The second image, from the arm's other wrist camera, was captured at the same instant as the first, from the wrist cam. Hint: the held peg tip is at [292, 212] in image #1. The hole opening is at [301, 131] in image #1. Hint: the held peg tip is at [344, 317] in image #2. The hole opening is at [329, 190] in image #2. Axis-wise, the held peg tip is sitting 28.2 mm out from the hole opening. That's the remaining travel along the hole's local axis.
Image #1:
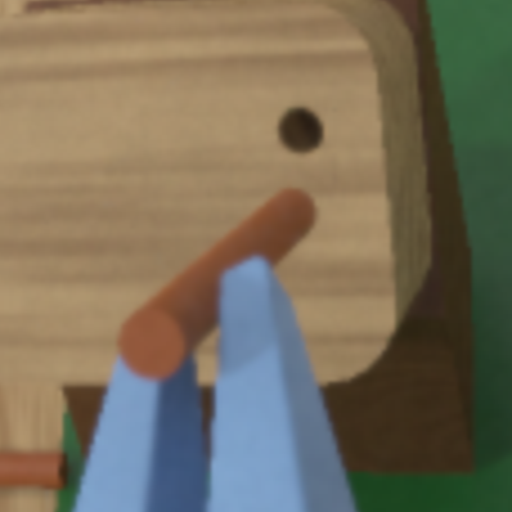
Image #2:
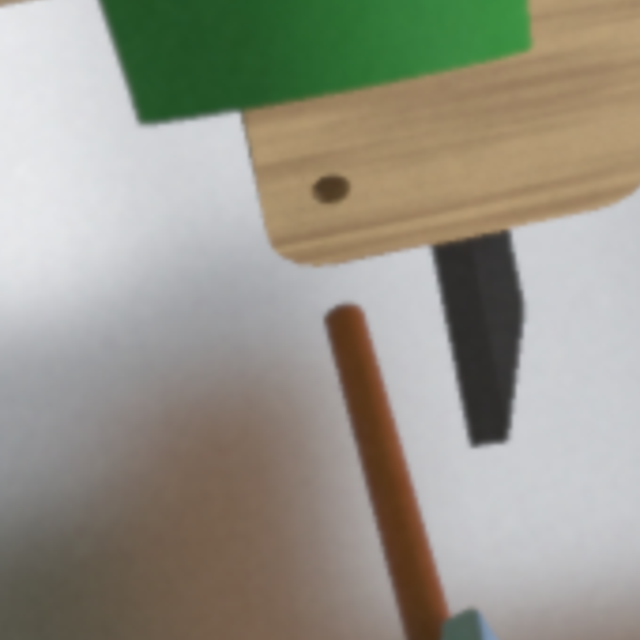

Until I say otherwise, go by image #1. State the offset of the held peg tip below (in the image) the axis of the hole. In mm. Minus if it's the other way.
6
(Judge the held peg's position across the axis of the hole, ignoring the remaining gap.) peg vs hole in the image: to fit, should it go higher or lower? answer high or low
high
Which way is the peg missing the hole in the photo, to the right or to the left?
It's missing it to the right.
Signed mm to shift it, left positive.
3 mm
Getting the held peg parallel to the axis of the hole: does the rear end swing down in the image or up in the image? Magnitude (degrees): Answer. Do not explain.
1 deg up
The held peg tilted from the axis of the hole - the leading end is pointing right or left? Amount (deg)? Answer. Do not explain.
0 deg
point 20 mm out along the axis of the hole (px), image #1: [274, 148]
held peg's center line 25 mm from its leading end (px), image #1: [250, 252]
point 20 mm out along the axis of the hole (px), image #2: [358, 295]
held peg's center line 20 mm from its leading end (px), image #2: [378, 444]
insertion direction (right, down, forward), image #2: [-0.19, -0.61, 0.77]
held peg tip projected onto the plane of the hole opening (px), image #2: [305, 164]
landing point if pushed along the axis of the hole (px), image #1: [329, 181]
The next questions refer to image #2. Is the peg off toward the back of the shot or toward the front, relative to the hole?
Toward the front
